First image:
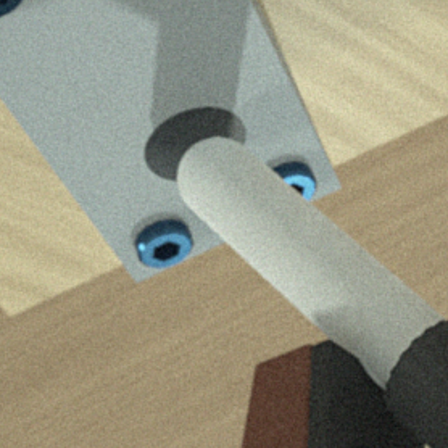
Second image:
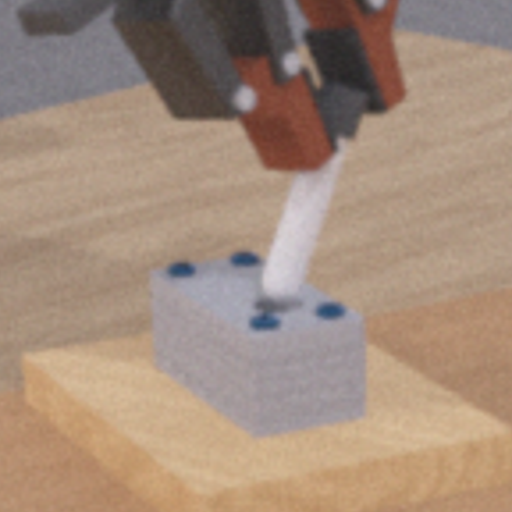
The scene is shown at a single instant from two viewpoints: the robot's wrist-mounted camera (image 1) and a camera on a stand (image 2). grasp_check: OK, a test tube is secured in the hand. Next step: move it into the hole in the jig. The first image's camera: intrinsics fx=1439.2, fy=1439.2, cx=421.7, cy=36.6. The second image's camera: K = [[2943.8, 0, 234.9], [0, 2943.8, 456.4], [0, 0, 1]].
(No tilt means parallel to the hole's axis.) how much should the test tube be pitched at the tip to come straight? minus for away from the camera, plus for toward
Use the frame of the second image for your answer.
-9°
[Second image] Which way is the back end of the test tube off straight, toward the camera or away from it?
Away from the camera, by 9°.
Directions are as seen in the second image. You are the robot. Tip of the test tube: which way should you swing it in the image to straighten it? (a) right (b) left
a
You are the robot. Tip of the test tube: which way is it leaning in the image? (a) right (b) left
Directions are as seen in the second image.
b
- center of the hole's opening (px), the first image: [195, 144]
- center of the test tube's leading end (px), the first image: [195, 157]
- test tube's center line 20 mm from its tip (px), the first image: [307, 257]
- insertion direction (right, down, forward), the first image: [-0.35, -0.65, 0.68]
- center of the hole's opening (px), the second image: [277, 304]
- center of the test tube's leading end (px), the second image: [276, 299]
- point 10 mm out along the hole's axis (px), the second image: [276, 261]
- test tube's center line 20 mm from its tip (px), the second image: [304, 212]
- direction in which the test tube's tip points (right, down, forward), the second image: [-0.31, 0.93, 0.20]
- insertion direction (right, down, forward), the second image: [0.04, 0.93, 0.35]
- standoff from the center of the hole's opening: 1.4 mm
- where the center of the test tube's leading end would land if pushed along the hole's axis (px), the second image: [276, 305]
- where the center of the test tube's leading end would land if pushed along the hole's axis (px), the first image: [192, 148]
